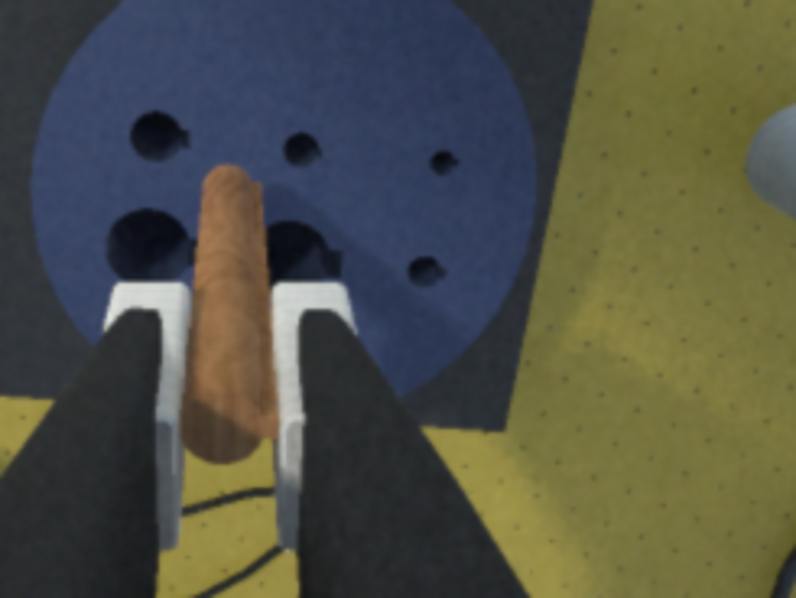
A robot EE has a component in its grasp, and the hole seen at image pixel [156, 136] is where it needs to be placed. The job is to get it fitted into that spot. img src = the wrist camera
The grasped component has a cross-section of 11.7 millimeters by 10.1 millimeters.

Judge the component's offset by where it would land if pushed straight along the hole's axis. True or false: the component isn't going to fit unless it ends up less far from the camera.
True
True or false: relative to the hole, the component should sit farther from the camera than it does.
False
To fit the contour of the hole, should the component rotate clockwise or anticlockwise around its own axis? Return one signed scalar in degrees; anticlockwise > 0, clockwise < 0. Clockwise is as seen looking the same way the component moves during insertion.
-5
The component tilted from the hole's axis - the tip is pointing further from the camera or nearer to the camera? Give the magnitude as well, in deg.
3° nearer
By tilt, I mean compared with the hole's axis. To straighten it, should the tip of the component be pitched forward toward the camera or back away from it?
The tip should be pitched back away from the camera.
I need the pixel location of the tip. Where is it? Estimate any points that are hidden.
[227, 188]
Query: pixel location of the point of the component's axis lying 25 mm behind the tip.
[226, 236]
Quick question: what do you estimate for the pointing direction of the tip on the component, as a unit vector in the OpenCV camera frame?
[-0.03, -0.33, 0.94]
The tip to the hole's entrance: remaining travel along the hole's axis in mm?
Can't tell exactly from this far: probably 9 to 29 mm. A closer look would help.
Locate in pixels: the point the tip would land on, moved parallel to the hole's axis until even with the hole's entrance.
[227, 167]
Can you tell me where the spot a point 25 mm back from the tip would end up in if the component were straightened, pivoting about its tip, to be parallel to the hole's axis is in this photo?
[227, 230]
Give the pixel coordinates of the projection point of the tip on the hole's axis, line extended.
[150, 155]
